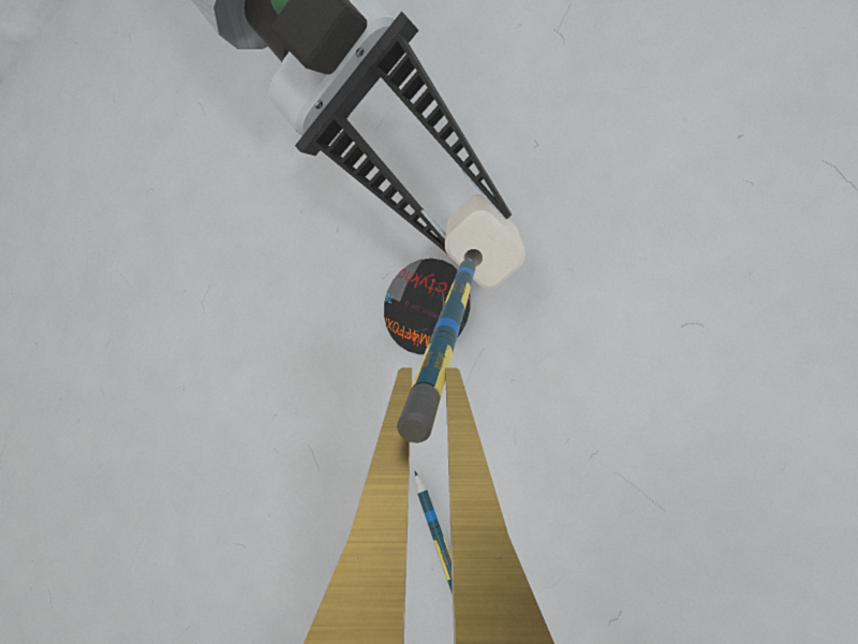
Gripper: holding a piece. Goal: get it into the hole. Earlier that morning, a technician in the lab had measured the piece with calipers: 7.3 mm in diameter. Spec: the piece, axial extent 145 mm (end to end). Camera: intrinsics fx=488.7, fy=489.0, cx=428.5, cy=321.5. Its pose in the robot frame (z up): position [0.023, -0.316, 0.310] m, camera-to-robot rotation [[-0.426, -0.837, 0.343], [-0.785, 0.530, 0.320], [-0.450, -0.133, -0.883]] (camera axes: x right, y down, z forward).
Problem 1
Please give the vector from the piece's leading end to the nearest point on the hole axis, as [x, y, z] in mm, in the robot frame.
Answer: [-2.1, 0.1, -1.8]

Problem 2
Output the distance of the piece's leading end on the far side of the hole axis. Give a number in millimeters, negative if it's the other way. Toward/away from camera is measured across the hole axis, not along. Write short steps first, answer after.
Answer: Leading end at [470, 259], hole at [473, 258]
Gap along the axis ≈ 9.1 mm
Pushed straight in, it lands at [470, 253]
Its miss has a component of 4.4 px closer to the camera
Scale that way ≈ 1.93 px/mm
Offset = 4.4 / 1.93 = 2.3 mm
Answer: -2.3

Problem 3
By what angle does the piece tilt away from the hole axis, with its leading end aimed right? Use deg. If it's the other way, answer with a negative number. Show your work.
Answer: Leading end at [470, 259]
50 mm back along its center line: [459, 291]
If it were straight, that would be at [471, 301]
The difference has a component of 11.0 px left
At about 2.6 px/mm, that's 11.0 / 2.6 = 4.2 mm
Its rear end leans asin(4.2 / 50) = 5° that way, so its leading end points right
Answer: +5

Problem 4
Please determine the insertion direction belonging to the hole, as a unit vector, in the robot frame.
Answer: [0.65, 0.00, -0.76]

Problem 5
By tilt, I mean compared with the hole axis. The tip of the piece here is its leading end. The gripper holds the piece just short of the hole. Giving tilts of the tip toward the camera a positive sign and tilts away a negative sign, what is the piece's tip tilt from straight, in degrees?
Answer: -5°

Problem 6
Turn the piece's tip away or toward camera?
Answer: toward

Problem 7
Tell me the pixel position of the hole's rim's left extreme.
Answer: [463, 258]

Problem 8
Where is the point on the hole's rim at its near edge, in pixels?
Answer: [473, 248]

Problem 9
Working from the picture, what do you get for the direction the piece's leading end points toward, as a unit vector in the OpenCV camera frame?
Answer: [0.16, -0.36, 0.92]
